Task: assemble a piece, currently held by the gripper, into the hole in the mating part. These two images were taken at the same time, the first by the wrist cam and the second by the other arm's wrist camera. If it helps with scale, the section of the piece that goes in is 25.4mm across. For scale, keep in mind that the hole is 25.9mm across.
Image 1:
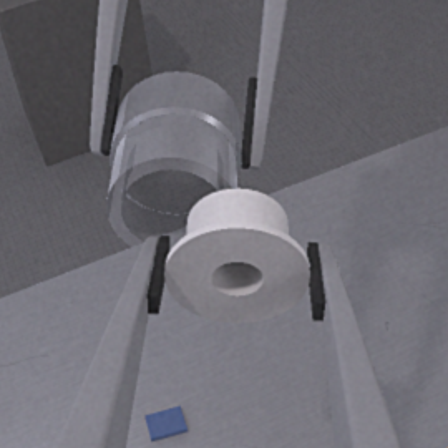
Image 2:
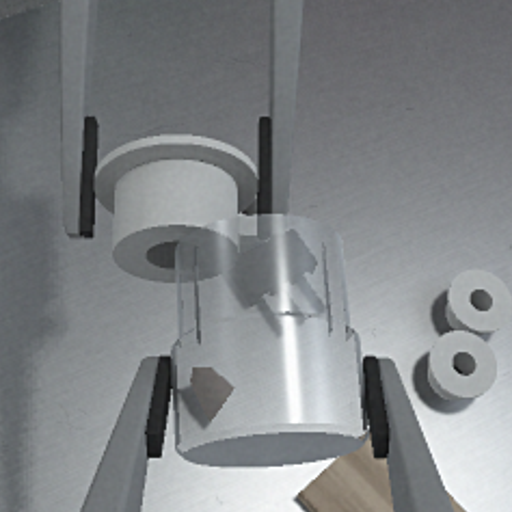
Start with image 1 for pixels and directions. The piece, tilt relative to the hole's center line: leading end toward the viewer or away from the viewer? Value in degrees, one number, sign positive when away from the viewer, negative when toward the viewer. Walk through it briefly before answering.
Leading end at (237, 226)
10 mm back along its center line: (237, 255)
If it were straight, that would be at (238, 253)
The difference has a component of 2.3 px away from the viewer
At about 3.02 px/mm, that's 2.3 / 3.02 = 0.8 mm
Its tail end leans asin(0.8 / 10) = 5° that way, so its leading end points toward the viewer
Answer: -5
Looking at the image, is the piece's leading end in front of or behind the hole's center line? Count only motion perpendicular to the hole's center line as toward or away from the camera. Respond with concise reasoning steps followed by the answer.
Image 1: leading end at (237, 226), hole at (172, 211)
Image 2: leading end at (176, 255), hole at (258, 249)
Let g be the gap along the axis, d the offset away from image 1's camera, and s the offset to the right in image 1
s ≈ 16.4 mm
In image 1 it looks 2.6 mm out along the axis: 0.64 g + 0.76 d - 0.05 s = 2.6
In image 2 it looks 0.1 mm out along the axis: 0.92 g - 0.39 d + 0.03 s = 0.1
Solving: g = 1.1 mm, d = 3.6 mm
Answer: behind
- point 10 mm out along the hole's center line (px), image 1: (170, 238)
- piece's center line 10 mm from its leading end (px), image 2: (176, 212)
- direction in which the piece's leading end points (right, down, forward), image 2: [0.05, 0.94, -0.34]
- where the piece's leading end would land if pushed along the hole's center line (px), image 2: (176, 260)
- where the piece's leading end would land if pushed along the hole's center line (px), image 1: (237, 223)
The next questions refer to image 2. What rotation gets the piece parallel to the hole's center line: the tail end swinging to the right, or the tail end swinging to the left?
left
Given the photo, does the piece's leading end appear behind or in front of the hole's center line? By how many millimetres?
behind, 3.3 mm
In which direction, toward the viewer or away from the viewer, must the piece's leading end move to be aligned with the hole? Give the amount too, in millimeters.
toward, 3.3 mm
